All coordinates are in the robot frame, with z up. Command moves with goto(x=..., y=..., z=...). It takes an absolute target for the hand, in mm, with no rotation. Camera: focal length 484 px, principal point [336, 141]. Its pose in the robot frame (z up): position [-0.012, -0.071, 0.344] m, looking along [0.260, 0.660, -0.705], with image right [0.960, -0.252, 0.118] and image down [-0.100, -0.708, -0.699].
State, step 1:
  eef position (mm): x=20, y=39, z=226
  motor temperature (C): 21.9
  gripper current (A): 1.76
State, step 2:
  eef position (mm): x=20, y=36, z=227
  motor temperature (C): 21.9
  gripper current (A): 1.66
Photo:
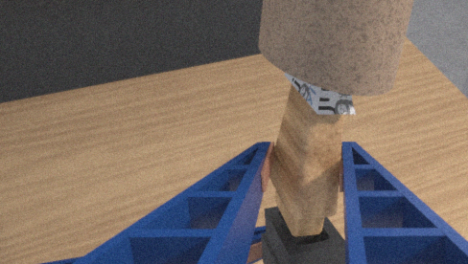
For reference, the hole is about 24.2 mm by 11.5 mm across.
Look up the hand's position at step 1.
x=20, y=39, z=226
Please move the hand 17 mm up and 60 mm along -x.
goto(x=-40, y=36, z=244)
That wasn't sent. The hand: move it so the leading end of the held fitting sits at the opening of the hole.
goto(x=22, y=35, z=224)
